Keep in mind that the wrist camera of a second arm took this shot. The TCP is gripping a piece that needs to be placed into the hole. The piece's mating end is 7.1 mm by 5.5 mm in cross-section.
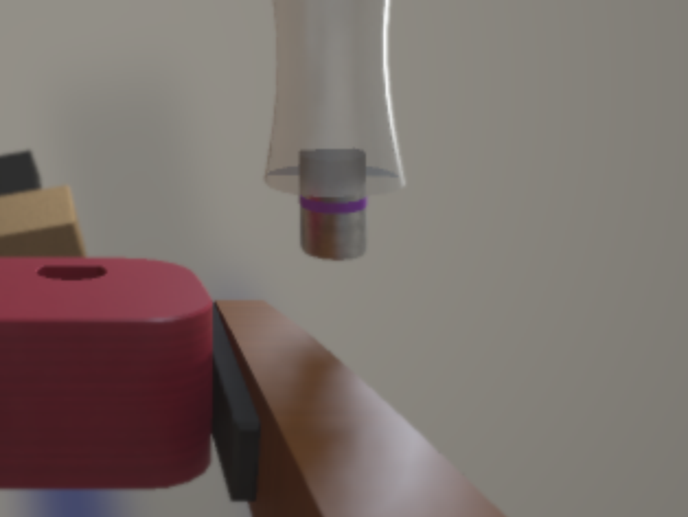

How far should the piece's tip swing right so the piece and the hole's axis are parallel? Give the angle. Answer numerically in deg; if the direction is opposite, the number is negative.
-2

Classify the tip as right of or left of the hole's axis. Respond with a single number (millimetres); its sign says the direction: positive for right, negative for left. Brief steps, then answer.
Tip at (333, 249), hole at (71, 270)
Gap along the axis ≈ 2.9 mm
Pushed straight in, it lands at (333, 275)
Its miss has a component of 262.0 px right
Scale that way ≈ 8.93 px/mm
Offset = 262.0 / 8.93 = 29.3 mm
Answer: 29.3

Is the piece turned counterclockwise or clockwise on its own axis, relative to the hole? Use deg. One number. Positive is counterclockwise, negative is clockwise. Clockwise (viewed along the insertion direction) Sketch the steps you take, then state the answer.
Across its tip, its midline runs from (301, 250) to (365, 249)
Matched to the hole, that would run from (302, 251) to (364, 247)
So it's rolled about 7° clockwise
Answer: -7
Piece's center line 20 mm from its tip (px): (330, 73)
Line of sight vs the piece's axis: 71°
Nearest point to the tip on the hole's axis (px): (71, 245)
